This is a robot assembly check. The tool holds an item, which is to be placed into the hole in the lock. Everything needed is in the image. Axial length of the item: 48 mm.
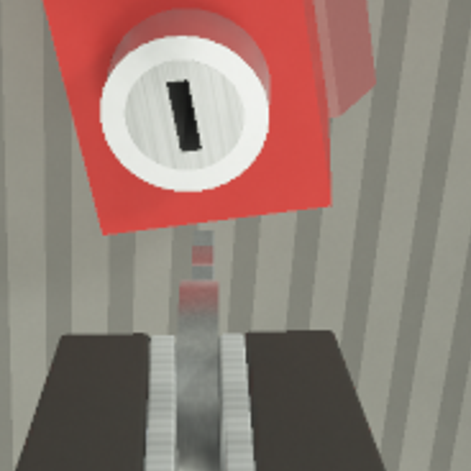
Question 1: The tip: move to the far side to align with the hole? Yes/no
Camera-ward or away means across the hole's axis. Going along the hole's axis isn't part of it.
yes
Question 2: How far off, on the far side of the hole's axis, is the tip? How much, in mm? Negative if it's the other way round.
-1.1
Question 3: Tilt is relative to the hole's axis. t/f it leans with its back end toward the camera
true
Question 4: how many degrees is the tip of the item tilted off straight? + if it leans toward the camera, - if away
-8.0°
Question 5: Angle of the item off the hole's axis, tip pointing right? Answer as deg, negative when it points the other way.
-1.7
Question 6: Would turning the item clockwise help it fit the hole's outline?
No.
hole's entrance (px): (184,116)
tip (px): (204,247)
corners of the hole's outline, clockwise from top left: (166,82), (188,79), (202,149), (180,152)
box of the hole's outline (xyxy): [166, 79, 202, 152]
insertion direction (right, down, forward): [0.05, -0.59, 0.81]
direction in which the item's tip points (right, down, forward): [0.00, -0.48, 0.88]
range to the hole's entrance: 17.5 cm
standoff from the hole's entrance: 32.4 mm
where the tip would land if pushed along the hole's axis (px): (218,112)
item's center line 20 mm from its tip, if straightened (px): (192,357)
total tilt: 8.1 degrees
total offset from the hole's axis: 4.3 mm
